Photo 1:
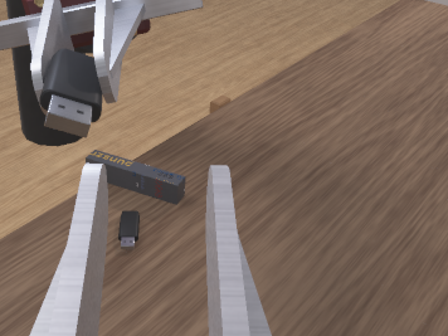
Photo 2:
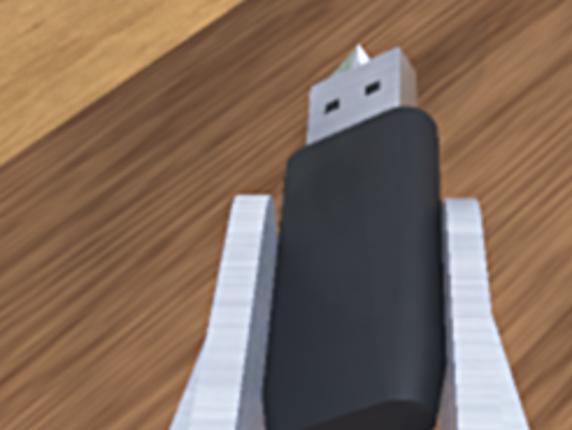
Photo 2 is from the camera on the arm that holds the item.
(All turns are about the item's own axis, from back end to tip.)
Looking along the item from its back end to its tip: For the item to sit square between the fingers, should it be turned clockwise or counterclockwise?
clockwise
